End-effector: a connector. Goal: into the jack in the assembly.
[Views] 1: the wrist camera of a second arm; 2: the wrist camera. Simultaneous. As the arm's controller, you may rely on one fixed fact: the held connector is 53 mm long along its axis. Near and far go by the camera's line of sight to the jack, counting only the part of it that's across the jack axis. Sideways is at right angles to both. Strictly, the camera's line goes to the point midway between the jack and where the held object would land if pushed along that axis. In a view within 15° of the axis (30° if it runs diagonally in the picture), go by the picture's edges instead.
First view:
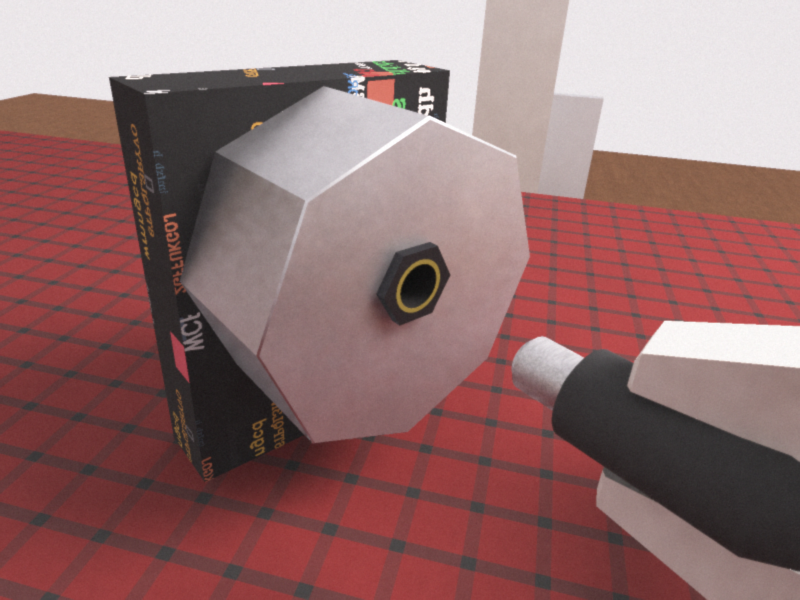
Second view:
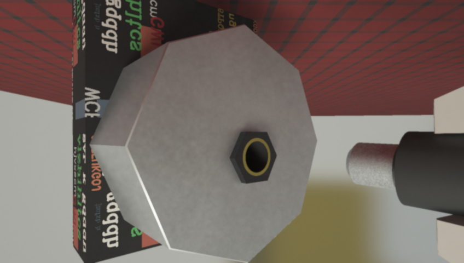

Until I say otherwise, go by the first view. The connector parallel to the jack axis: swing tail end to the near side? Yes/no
No
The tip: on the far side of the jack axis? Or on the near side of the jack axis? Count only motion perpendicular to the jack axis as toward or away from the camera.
Near side
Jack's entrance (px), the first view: [418, 286]
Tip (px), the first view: [525, 359]
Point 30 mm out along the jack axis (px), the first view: [513, 341]
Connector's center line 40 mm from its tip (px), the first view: [728, 478]
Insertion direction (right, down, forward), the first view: [-0.63, -0.40, 0.67]
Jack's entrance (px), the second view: [257, 156]
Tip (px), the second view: [353, 162]
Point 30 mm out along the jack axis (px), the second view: [328, 161]
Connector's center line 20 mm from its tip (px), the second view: [437, 171]
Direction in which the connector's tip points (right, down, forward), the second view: [-0.66, -0.02, 0.76]
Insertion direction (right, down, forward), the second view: [-0.63, 0.02, 0.78]
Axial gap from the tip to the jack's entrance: 36 mm
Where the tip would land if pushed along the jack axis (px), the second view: [263, 156]
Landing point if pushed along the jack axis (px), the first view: [408, 289]
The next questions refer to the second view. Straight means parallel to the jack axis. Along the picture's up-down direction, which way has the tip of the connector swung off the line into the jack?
Upward
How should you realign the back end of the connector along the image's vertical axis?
Tilt it up
